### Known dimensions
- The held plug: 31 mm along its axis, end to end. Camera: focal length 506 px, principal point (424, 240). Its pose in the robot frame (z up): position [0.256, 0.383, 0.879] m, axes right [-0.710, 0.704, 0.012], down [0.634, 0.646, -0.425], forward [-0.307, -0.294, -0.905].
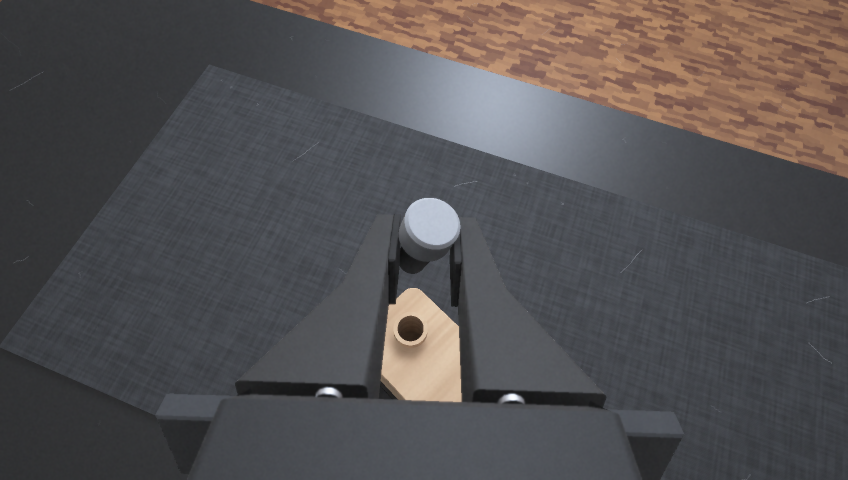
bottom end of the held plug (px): (411, 260)
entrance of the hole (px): (410, 328)
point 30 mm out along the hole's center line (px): (409, 310)
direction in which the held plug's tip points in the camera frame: [-0.23, 0.41, 0.88]
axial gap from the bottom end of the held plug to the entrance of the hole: 81.5 mm
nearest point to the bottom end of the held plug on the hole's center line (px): (407, 265)
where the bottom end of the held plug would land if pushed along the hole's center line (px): (413, 325)
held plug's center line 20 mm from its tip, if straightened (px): (411, 236)
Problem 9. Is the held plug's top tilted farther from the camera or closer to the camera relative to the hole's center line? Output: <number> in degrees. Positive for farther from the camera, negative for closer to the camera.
-1
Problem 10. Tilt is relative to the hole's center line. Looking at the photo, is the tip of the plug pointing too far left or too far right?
It's pointing too far left.
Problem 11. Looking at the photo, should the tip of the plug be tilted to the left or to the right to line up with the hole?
To the right.
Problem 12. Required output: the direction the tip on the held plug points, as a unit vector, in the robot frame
[0.15, -0.16, -0.98]
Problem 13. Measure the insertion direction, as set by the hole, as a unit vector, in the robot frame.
[0.00, 0.00, -1.00]
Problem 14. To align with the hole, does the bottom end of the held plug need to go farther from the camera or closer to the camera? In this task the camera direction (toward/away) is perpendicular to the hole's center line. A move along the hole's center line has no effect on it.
closer
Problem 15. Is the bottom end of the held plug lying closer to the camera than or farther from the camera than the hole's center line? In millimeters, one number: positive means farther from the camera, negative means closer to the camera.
1.6
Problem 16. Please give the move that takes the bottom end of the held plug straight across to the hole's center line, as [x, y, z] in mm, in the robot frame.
[2.1, 0.2, 0.0]
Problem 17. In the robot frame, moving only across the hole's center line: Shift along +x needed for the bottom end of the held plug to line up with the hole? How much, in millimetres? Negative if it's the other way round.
2.1
